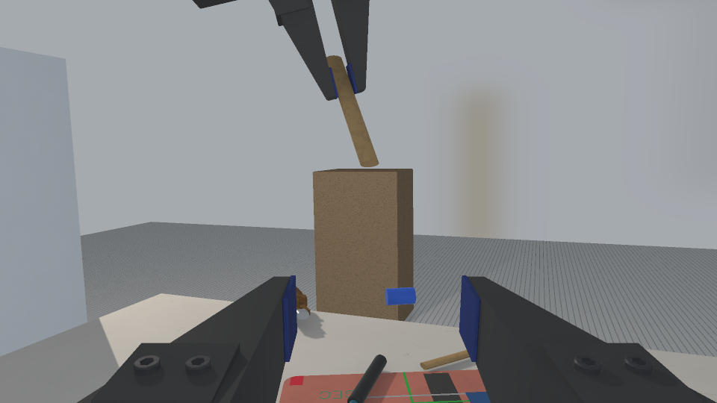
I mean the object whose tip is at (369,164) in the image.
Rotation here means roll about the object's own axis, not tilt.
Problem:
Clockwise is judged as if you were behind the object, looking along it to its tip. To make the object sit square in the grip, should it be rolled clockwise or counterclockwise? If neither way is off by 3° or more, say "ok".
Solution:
Clockwise
